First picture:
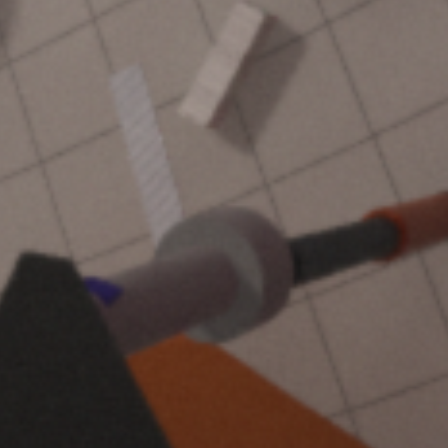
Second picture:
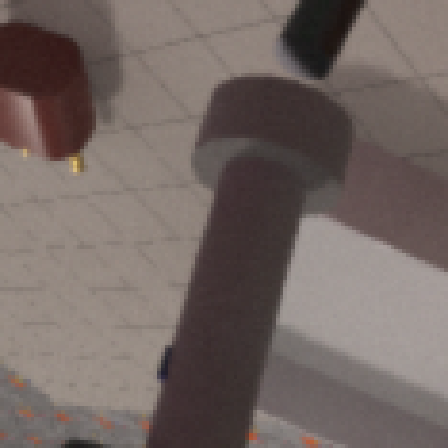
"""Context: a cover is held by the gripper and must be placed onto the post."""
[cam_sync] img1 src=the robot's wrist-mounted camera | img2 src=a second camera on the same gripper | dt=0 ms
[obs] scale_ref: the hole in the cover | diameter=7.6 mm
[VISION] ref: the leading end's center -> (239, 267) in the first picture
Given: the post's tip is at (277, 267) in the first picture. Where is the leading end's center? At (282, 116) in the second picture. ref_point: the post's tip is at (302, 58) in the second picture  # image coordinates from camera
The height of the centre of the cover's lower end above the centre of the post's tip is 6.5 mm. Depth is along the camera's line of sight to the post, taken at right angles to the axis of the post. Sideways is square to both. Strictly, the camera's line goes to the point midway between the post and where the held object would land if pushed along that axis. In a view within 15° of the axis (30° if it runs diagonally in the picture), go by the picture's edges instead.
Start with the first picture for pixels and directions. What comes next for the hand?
Tilt the cover's rear end 5° up in the image and 9° toward the camera, pivoting on its leading end. Shift the cover 0.14 cm down in the image and 0.27 cm toward the camera. Then guide it straight on.
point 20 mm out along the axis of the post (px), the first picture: (215, 284)
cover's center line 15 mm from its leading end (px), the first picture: (176, 292)
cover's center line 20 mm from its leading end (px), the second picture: (239, 274)
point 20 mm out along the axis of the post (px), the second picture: (232, 195)
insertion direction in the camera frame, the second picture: [0.28, -0.74, 0.62]
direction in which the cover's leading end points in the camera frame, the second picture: [0.14, -0.82, 0.55]
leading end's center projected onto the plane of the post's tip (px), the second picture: (303, 75)
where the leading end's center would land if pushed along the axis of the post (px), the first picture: (258, 262)
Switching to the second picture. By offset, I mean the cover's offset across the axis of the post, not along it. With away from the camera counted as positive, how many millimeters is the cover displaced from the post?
2.8 mm
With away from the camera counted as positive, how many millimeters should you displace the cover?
-2.8 mm
